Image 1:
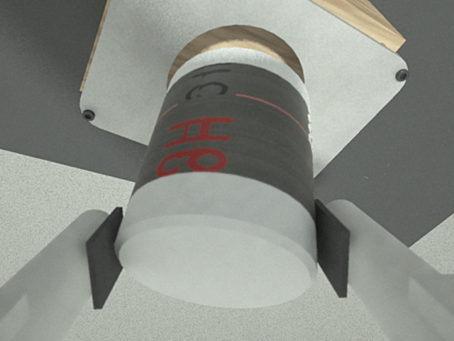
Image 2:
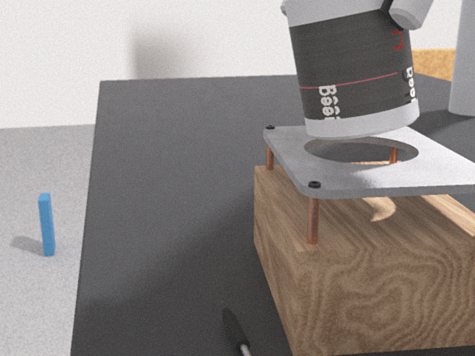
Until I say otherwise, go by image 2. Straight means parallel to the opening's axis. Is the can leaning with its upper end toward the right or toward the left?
Its upper end is leaning toward the left.

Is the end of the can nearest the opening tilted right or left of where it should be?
right

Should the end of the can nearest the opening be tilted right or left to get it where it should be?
left
